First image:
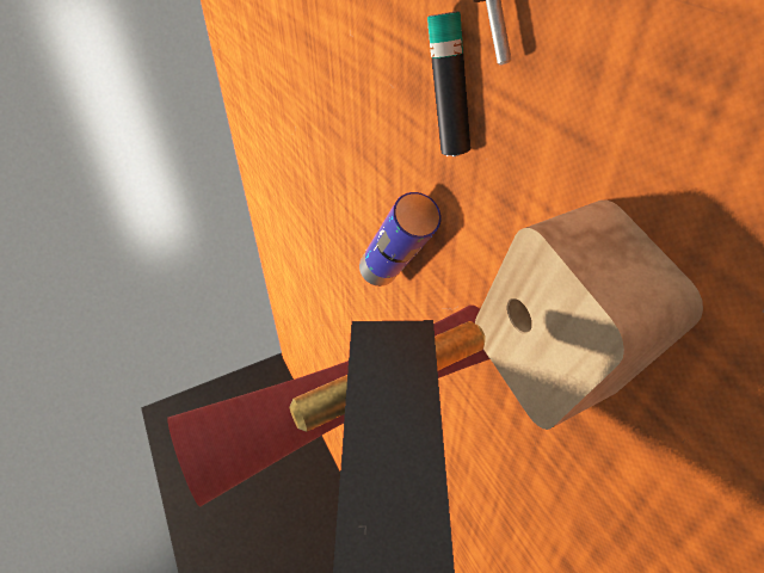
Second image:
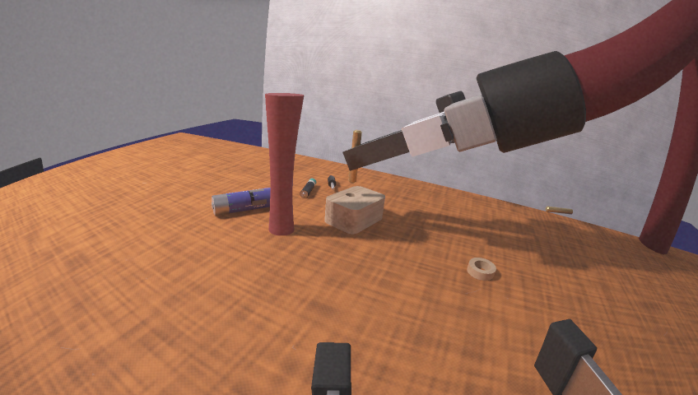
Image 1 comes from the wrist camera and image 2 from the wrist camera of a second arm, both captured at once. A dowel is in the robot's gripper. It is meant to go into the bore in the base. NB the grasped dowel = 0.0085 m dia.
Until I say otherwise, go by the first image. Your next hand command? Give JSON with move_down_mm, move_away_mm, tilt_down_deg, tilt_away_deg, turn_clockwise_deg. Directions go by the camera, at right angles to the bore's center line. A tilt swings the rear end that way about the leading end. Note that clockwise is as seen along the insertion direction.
{"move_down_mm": 0.0, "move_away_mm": 0.0, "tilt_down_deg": -1, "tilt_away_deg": 0, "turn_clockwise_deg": 0}
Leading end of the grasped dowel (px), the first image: (479,333)
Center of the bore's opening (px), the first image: (519,316)
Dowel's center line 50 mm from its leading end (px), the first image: (308,411)
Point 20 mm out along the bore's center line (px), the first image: (459,342)
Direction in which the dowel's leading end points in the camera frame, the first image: [0.87, -0.34, 0.35]
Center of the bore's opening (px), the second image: (350,194)
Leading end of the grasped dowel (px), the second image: (352,182)
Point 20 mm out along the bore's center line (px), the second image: (352,176)
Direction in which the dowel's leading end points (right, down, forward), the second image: [-0.10, 0.92, 0.39]
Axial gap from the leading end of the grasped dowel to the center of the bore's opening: 13.6 mm
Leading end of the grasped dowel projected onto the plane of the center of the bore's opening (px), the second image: (350,194)
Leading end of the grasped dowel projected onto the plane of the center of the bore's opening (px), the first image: (519,316)
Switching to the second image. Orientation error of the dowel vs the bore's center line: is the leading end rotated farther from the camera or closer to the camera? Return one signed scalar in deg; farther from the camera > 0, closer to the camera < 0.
1
